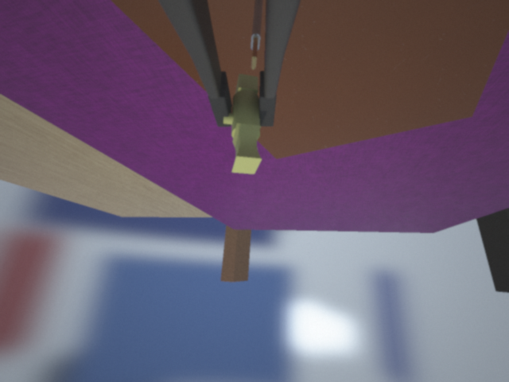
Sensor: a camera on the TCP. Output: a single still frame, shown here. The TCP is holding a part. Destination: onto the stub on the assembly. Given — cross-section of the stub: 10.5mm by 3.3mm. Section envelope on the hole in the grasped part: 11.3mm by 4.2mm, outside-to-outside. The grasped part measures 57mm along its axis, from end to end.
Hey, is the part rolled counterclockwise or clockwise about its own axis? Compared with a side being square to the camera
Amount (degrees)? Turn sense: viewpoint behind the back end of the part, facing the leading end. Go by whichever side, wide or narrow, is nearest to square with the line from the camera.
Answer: 10° clockwise
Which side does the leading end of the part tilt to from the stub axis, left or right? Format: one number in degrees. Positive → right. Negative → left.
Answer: -4
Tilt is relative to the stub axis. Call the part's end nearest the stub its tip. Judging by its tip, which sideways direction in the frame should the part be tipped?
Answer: Right
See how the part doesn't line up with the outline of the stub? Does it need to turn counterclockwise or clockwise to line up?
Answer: counterclockwise
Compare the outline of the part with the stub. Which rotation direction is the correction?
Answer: Counterclockwise
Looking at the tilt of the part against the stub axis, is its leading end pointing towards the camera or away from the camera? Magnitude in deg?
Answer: 2° away
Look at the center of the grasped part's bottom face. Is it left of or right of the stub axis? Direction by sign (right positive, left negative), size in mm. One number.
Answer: -4
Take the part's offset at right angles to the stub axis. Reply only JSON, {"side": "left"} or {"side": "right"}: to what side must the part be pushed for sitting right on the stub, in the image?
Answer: {"side": "right"}
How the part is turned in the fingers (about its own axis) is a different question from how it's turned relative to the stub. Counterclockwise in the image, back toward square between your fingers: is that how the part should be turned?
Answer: Yes
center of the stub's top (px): (253, 64)
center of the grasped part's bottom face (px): (245, 86)
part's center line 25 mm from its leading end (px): (245, 118)
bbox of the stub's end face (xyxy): [252, 58, 255, 69]
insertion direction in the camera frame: [0.06, -0.94, 0.33]
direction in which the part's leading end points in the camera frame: [-0.01, -0.93, 0.36]
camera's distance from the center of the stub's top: 17.4 cm
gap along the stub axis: 19 mm
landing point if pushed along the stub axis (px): (247, 65)
